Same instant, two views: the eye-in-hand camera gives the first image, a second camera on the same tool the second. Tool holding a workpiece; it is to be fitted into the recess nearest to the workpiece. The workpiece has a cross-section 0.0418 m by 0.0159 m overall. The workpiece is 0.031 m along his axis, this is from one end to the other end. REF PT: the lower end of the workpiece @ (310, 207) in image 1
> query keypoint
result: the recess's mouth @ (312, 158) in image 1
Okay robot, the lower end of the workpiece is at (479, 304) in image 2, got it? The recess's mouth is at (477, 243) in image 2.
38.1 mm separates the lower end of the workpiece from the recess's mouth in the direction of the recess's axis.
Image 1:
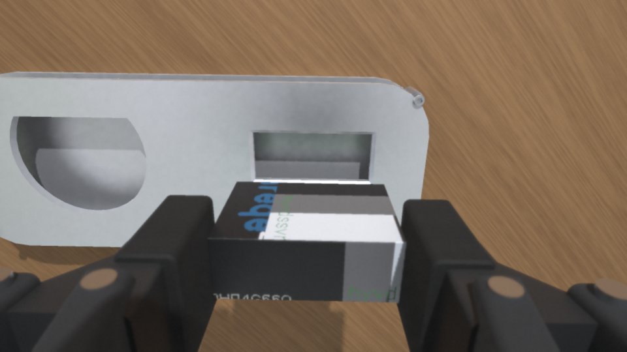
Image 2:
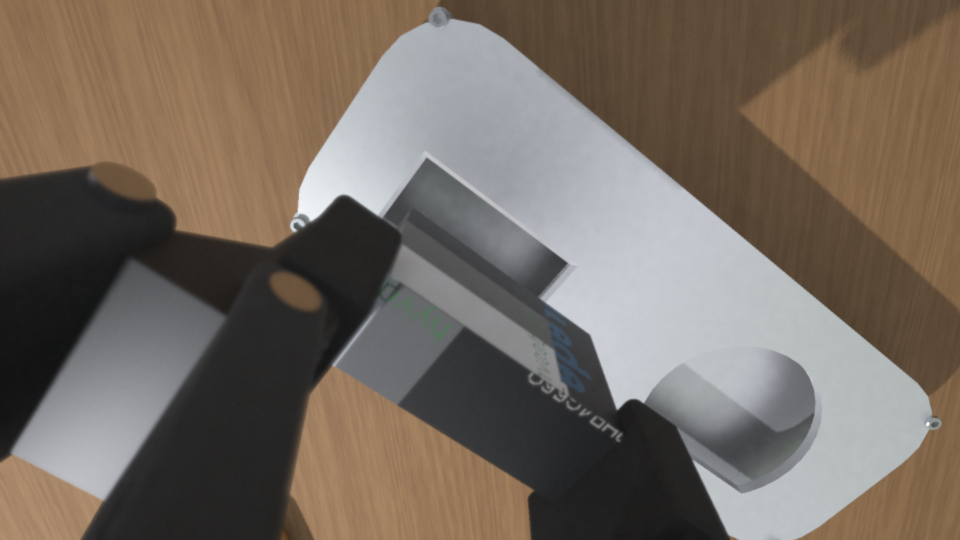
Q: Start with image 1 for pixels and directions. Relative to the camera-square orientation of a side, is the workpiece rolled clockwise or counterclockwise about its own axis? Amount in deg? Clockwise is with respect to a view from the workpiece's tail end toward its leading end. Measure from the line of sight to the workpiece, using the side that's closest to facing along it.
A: counterclockwise, 2.3°
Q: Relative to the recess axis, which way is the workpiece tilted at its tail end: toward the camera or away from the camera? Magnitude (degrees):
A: away, 0.2°
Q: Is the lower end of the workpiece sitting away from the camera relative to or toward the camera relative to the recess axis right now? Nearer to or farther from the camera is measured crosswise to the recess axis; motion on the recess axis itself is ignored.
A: away
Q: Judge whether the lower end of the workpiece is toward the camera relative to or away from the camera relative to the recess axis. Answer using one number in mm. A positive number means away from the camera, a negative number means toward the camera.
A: 1.6
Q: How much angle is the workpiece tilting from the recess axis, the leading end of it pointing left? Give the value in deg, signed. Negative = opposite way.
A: -0.2
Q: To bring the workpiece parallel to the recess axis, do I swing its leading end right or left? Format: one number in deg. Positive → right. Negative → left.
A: -0.2
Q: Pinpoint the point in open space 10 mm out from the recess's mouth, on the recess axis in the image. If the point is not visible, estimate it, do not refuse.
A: (311, 167)
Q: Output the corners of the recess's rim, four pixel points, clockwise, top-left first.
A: (252, 133), (372, 135), (369, 182), (254, 180)
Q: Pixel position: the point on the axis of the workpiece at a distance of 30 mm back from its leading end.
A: (306, 270)
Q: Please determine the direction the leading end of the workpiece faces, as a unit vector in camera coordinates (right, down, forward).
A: [0.02, -0.38, 0.92]
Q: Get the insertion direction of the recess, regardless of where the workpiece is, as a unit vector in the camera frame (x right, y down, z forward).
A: [0.01, -0.38, 0.93]
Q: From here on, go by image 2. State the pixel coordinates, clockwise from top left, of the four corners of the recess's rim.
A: (426, 158), (571, 266), (523, 320), (380, 220)
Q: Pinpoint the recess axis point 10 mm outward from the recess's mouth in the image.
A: (476, 257)
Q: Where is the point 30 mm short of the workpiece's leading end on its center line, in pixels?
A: (477, 395)
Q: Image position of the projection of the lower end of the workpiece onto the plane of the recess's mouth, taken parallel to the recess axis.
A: (481, 238)
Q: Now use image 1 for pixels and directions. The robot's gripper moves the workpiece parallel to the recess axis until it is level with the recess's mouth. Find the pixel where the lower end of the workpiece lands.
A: (312, 162)
